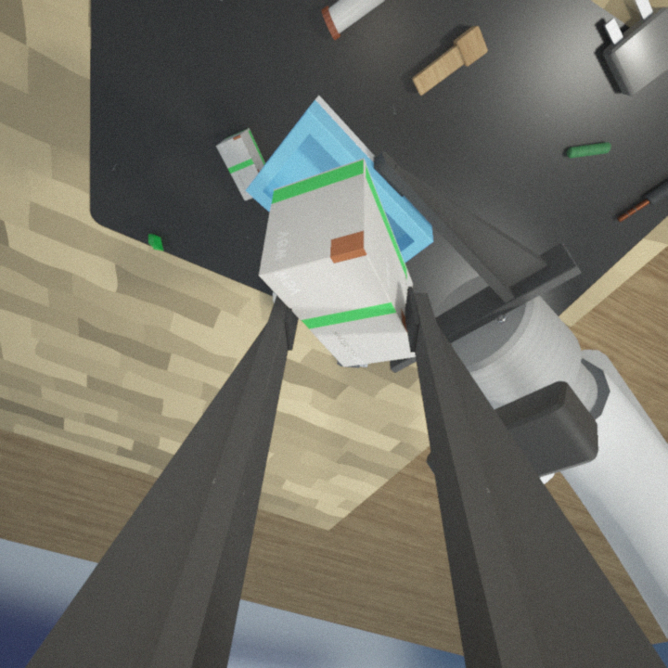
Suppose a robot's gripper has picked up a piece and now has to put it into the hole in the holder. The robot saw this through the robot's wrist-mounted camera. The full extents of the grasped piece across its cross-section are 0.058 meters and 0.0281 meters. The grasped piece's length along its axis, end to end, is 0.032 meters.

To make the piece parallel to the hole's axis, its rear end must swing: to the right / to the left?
left
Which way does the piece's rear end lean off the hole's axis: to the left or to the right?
right
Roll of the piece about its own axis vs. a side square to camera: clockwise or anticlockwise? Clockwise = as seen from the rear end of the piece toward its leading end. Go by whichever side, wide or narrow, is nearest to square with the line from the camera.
anticlockwise
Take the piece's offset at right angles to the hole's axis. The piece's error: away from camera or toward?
Toward the camera.
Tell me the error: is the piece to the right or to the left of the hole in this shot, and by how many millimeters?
To the right, 7.1 millimeters
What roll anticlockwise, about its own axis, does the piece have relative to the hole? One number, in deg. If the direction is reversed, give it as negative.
-26
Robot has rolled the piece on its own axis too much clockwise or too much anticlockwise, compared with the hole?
clockwise
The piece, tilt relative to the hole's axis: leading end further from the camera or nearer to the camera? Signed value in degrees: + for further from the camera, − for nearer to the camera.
-16
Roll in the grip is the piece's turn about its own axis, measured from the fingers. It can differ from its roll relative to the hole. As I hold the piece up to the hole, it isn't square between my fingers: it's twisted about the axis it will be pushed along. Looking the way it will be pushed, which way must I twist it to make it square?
Clockwise
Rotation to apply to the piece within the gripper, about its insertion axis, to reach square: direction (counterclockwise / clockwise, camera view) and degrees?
clockwise, 21°
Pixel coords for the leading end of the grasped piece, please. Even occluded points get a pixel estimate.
[352, 242]
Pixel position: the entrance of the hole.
[339, 216]
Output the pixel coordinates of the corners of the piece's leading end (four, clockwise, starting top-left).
[273, 188], [363, 157], [412, 282], [345, 296]
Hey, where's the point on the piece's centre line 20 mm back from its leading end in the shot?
[351, 289]
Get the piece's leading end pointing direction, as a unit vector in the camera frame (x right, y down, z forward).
[0.04, -0.87, 0.49]
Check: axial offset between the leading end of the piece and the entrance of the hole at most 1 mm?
no
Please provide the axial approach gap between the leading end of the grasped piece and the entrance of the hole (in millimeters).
36.8
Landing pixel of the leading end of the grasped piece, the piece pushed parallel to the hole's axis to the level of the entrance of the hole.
[362, 197]
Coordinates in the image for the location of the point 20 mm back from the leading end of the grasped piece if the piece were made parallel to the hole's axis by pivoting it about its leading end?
[345, 274]
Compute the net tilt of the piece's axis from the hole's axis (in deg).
18
